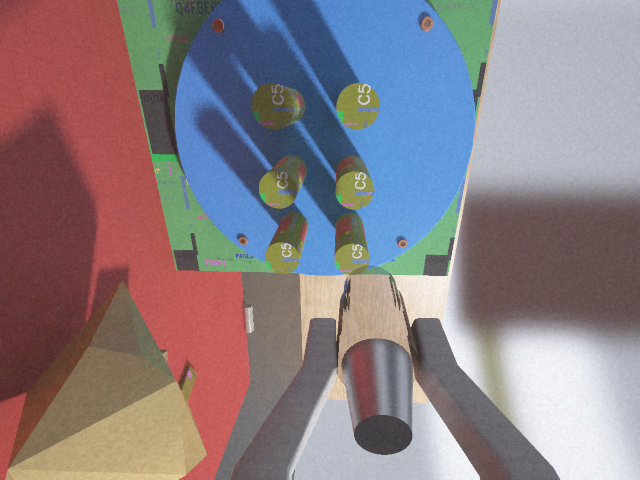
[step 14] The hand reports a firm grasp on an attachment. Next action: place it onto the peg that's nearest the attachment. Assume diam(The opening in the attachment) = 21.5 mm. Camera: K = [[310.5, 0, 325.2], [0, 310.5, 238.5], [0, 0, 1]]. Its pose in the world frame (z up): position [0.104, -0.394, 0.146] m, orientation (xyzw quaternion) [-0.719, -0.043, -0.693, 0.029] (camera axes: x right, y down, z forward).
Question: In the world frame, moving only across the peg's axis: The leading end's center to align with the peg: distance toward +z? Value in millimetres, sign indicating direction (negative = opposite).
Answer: -7.4
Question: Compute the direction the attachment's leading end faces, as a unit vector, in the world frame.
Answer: [0.88, 0.47, 0.04]
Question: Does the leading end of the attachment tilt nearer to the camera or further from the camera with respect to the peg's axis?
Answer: Further
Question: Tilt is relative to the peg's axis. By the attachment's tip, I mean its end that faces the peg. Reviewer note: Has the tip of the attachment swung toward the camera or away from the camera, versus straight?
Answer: The tip has swung 2° away from the camera.
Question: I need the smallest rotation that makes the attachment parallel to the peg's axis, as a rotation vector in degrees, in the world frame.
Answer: [-1, 2, 1]
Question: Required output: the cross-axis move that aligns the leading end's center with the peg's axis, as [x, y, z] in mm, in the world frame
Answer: [0.0, -0.1, -7.4]
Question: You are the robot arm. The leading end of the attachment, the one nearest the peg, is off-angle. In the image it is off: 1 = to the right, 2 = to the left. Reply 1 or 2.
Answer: 1
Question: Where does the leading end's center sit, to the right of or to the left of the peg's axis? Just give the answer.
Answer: Right
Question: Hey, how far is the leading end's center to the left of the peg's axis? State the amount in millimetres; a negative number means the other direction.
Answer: -7.3
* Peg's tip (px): (352, 259)
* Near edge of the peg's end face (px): (350, 243)
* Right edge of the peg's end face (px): (369, 257)
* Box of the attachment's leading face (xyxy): [344, 265, 396, 310]
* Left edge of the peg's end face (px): (334, 261)
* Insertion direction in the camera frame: [0.04, -0.40, 0.92]
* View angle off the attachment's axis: 31 deg
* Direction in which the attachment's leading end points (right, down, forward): [0.09, -0.38, 0.92]
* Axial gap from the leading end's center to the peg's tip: 29.2 mm
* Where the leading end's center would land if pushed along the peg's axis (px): (365, 259)
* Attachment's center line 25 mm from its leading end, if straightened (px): (375, 322)
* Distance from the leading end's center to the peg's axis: 7.4 mm
